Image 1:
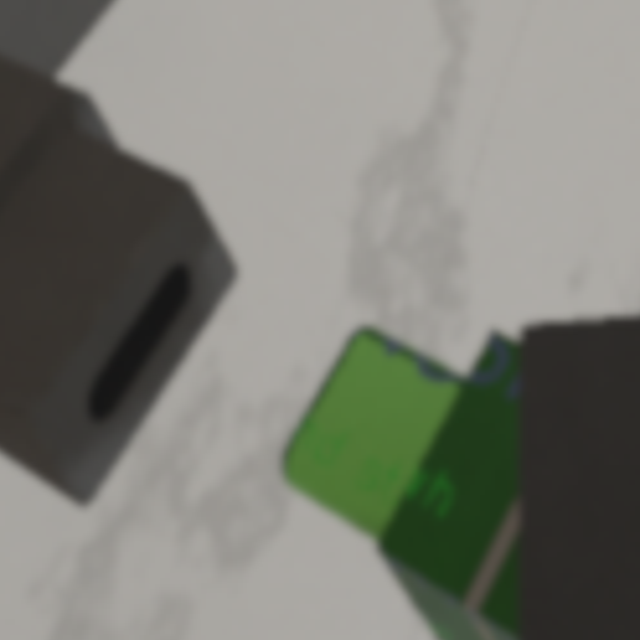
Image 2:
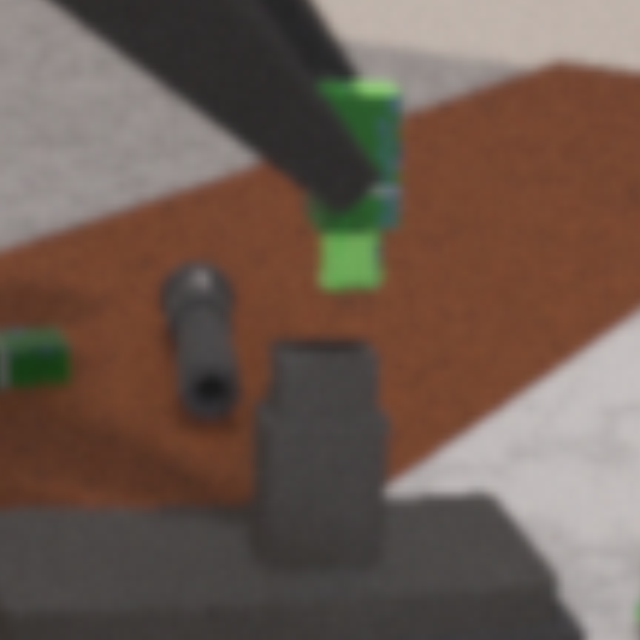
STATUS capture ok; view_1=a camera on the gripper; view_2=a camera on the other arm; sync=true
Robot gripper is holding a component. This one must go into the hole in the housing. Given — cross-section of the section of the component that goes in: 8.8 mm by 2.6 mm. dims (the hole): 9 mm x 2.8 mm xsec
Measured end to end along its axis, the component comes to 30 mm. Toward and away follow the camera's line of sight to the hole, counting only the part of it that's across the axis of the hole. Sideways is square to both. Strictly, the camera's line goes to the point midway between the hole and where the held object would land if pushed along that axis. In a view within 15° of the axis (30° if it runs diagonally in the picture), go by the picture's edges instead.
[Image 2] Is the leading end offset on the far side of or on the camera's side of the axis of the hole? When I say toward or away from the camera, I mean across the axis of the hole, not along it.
Camera's side
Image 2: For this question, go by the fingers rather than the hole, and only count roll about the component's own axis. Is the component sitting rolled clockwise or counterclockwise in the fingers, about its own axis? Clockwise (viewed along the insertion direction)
Counterclockwise
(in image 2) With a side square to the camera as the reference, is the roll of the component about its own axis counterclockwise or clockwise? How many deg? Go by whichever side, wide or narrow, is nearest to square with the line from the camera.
Can't tell exactly from this view: probably between 13° clockwise and 32° counterclockwise. I'd look again from closer, or from another side.
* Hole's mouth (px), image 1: (142, 341)
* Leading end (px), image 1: (327, 401)
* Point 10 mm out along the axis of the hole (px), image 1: (274, 414)
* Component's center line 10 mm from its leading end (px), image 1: (474, 487)
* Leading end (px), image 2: (351, 286)
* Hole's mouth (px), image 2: (324, 346)
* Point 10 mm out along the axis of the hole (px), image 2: (327, 282)
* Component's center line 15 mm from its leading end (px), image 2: (352, 187)
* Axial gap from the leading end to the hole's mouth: 10.3 mm
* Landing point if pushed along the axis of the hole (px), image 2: (347, 352)
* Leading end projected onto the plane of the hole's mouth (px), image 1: (190, 328)
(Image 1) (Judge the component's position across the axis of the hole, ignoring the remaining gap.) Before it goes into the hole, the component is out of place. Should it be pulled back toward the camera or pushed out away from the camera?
Pulled back
